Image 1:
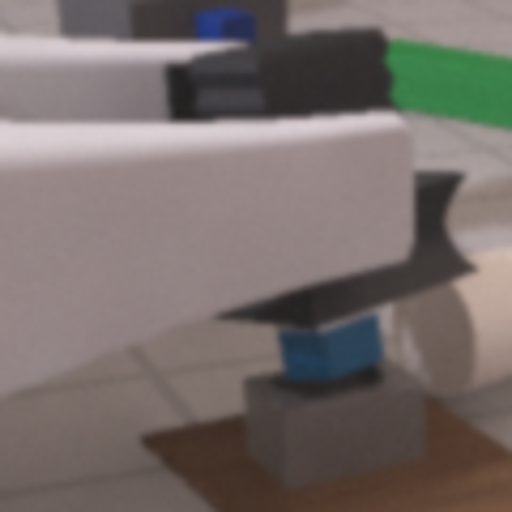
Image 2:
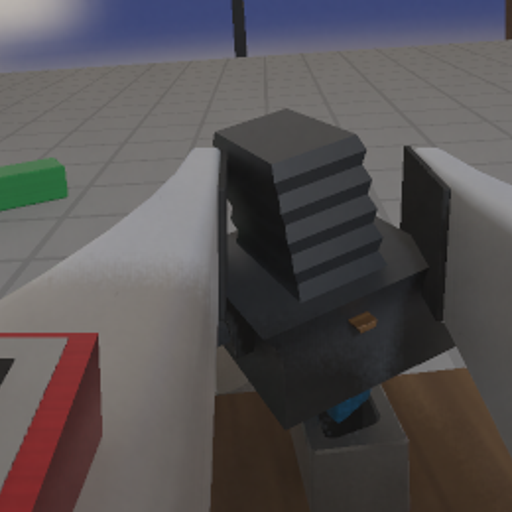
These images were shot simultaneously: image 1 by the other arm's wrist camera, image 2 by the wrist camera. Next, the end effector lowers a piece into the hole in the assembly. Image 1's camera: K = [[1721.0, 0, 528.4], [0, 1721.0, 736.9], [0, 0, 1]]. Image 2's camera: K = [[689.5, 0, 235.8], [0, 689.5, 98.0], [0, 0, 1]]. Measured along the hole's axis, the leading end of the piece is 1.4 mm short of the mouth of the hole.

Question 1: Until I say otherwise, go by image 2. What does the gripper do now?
Tilt the piece's top 7.9 degrees right and 5.0 degrees away from the camera, pivoting on its bottom. Roll it 16.6 degrees clockwise, as seen from its top. Shift the piece 1 mm right and 1 mm toward the camera. Then push it straight in.
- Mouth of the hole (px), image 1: (333, 379)
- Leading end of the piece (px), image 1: (341, 366)
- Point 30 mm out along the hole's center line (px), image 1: (323, 161)
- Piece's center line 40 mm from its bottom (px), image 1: (291, 65)
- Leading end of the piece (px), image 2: (334, 387)
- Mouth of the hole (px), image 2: (342, 400)
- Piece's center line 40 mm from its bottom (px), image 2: (284, 152)
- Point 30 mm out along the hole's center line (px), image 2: (333, 218)
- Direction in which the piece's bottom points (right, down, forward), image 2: [0.22, 0.95, 0.24]
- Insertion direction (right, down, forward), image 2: [0.07, 0.98, 0.17]
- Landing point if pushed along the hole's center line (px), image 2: (334, 394)
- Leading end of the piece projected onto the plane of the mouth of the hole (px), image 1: (341, 375)

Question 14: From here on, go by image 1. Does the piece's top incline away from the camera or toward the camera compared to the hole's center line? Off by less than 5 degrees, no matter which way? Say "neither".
Away

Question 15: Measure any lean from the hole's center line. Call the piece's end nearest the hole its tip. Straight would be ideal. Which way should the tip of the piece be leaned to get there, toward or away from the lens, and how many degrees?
Away from the lens, 6.4°
